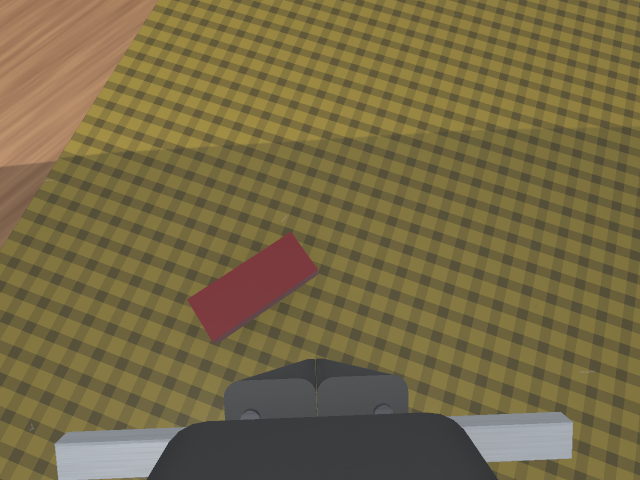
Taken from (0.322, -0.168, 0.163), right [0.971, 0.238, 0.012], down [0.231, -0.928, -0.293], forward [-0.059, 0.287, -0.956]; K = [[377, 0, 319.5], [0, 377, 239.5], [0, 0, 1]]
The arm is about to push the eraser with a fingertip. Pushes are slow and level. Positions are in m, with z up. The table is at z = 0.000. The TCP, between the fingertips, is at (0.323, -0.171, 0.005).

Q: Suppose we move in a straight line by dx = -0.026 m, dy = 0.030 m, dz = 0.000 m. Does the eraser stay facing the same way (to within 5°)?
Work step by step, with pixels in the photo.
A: The push goes from (315, 364) to (273, 276).
In the photo, it goes mostly up.
The center of mass is at (255, 286).
The push's line passes right of the center of mass.
Pushing up, right of the center of mass, turns it counterclockwise.
Answer: No.
